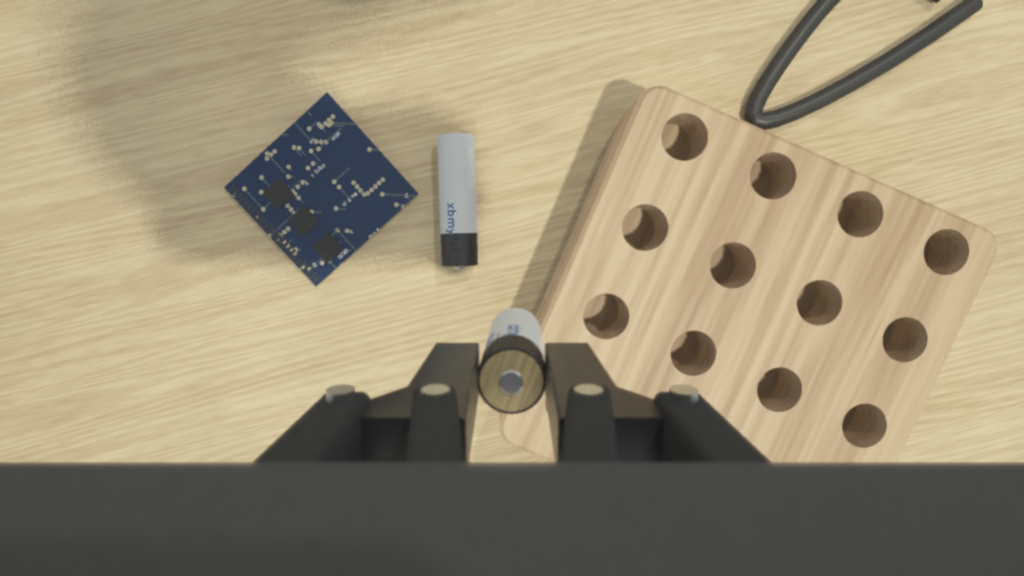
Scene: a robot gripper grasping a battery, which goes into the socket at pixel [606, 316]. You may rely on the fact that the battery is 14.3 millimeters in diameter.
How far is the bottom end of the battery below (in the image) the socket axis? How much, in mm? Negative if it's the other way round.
-0.8

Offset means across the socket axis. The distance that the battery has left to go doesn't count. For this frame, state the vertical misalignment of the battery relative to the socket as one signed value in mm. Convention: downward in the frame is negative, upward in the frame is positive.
+0.8 mm

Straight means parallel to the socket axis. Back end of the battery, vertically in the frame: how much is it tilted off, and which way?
3°, down

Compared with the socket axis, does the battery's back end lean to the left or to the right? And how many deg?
Left, 2°
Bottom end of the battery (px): [515, 332]
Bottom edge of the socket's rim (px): [605, 339]
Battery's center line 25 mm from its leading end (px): [513, 352]
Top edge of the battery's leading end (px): [515, 307]
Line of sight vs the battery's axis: 12°
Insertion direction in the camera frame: [-0.02, -0.08, 1.00]

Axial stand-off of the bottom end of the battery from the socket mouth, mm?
Hard to tell when looking along the axis: about 35 to 58 mm. A look from the side would settle it.
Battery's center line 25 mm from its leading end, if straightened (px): [517, 347]
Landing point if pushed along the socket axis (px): [512, 314]
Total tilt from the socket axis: 4°
